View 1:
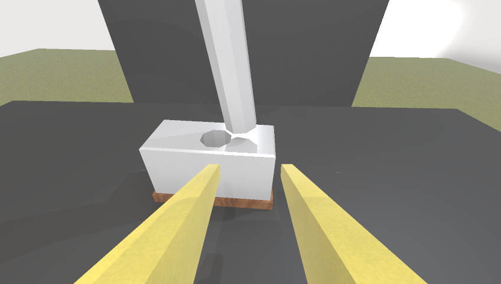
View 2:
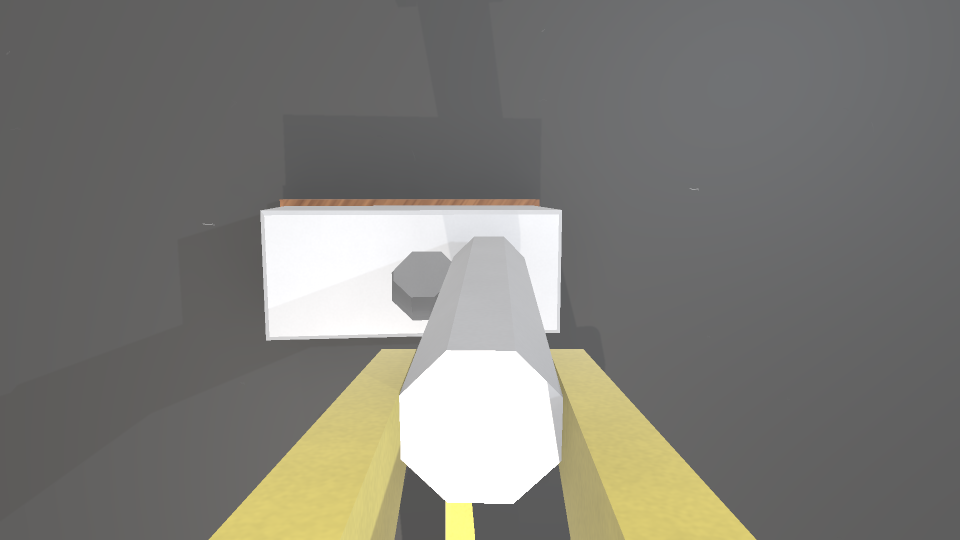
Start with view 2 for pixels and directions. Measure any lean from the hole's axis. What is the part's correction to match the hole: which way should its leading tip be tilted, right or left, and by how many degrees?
Left, 8 degrees
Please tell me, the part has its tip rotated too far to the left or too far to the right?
Too far to the right.
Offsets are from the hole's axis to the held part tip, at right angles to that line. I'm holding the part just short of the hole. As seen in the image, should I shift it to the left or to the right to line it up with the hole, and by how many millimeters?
To the left, 18.9 mm
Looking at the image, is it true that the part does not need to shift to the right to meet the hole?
Yes
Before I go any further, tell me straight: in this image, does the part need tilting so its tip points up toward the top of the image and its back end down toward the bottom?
No
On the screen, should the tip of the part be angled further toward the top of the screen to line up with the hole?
No
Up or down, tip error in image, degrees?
Up 3°
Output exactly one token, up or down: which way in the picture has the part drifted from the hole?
up
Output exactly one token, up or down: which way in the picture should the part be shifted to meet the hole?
down
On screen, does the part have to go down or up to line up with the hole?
Down
